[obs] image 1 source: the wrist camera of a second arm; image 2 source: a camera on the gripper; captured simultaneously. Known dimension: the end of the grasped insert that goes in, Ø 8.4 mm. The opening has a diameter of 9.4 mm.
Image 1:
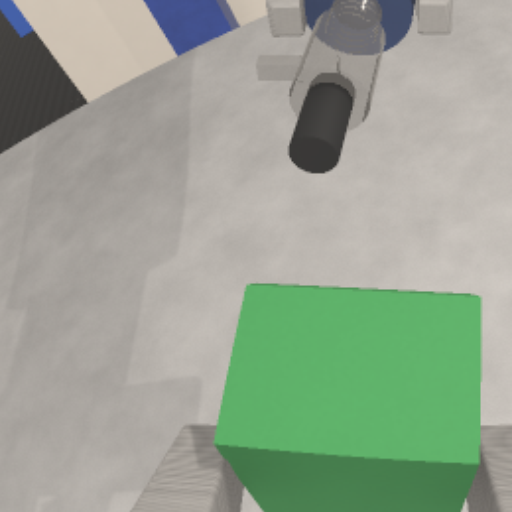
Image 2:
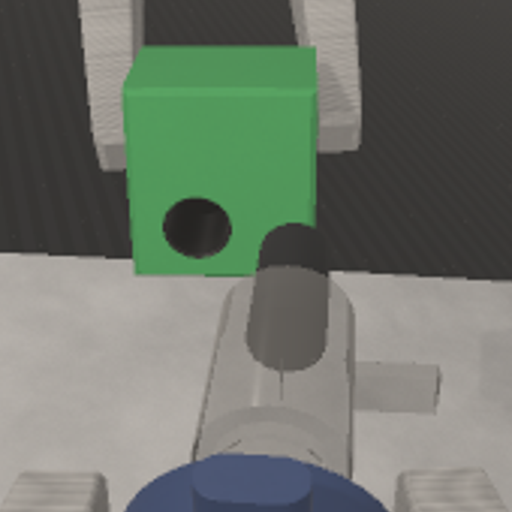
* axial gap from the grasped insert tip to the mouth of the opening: 30.2 mm
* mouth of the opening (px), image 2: (197, 228)

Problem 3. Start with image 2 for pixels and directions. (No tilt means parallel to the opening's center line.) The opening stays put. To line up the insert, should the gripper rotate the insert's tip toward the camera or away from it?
Rotate the tip 3° away from the camera.

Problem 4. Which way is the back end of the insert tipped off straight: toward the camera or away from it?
The back end is tipped away from the camera.
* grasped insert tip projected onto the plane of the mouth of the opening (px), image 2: (296, 151)
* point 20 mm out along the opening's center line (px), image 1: (402, 258)
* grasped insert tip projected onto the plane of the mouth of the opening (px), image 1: (282, 319)
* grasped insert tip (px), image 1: (313, 155)
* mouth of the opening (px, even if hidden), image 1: (394, 369)
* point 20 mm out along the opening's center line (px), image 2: (183, 297)
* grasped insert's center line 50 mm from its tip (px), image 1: (359, 4)
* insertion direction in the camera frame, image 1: [-0.10, 0.85, -0.51]

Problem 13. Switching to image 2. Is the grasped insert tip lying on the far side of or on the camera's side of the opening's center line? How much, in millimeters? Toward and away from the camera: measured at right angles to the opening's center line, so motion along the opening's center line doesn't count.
camera's side, 14.3 mm

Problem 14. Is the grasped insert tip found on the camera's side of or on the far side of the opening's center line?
camera's side
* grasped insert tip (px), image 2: (295, 252)

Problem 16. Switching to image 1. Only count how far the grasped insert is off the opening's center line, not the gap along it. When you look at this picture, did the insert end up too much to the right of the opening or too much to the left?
left

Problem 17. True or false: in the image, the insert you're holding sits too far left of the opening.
True
